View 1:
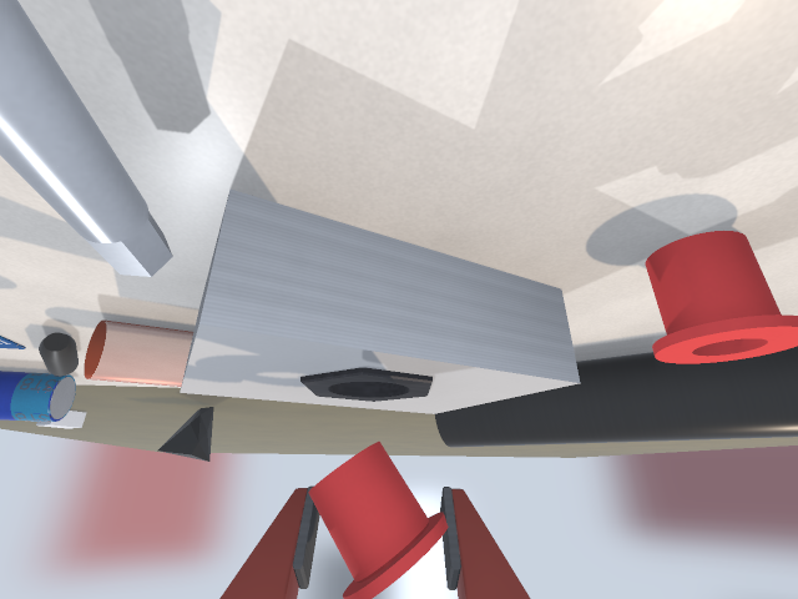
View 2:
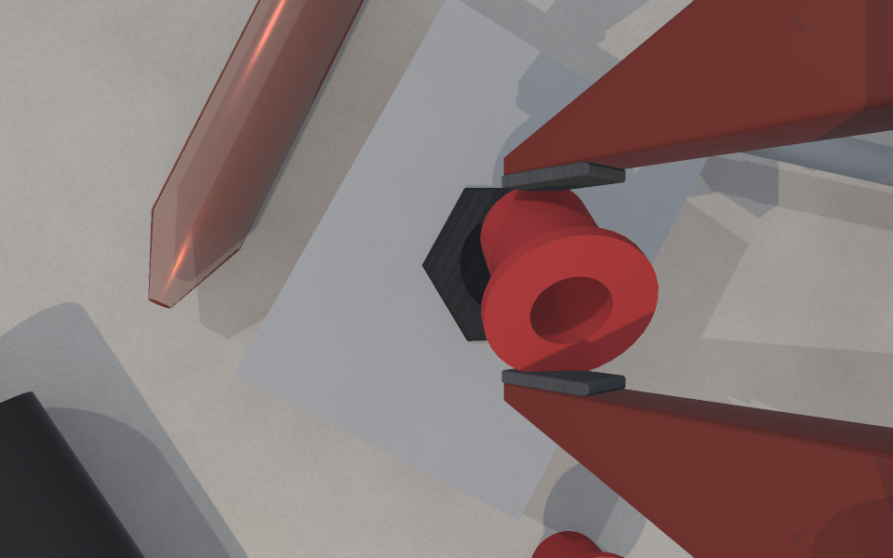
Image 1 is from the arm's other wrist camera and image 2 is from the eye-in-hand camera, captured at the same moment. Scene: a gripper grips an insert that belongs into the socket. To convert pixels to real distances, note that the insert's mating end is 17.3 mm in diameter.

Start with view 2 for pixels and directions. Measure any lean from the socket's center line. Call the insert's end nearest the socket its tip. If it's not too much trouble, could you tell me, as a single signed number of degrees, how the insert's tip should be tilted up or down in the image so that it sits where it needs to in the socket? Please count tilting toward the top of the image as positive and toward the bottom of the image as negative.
-34.8°
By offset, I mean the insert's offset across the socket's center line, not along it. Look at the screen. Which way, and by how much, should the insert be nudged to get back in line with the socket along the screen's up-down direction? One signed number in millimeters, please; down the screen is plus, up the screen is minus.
+4.5 mm
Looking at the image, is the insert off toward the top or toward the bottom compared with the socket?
It's off toward the top of the image.
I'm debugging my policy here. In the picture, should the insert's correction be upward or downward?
Downward
